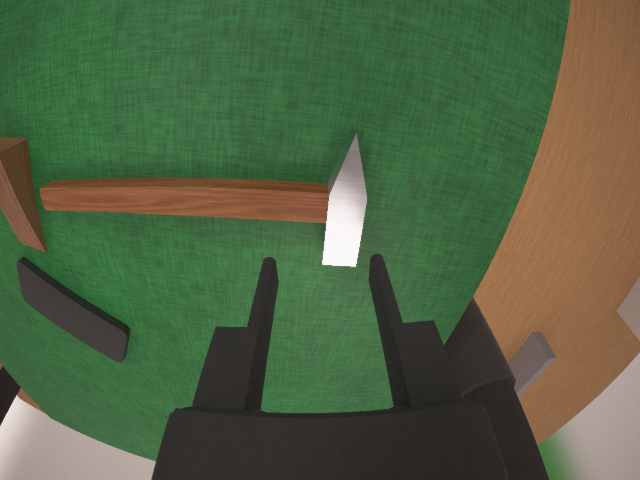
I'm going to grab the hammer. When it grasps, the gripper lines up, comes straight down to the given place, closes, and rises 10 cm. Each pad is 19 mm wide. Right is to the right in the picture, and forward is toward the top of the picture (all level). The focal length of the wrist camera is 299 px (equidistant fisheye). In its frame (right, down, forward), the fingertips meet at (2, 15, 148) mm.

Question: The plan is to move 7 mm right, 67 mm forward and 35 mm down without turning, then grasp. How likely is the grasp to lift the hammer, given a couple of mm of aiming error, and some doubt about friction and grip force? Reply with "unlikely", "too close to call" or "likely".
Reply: too close to call

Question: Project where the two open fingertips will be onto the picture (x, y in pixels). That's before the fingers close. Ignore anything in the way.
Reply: (292, 123) and (382, 122)

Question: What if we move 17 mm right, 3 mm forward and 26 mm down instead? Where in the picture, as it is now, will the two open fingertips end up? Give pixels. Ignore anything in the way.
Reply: (311, 240) and (392, 238)

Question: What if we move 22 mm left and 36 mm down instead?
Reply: (248, 235) and (324, 233)

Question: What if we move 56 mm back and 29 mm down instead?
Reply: (288, 310) and (354, 308)

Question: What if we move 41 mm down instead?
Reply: (284, 231) and (359, 229)
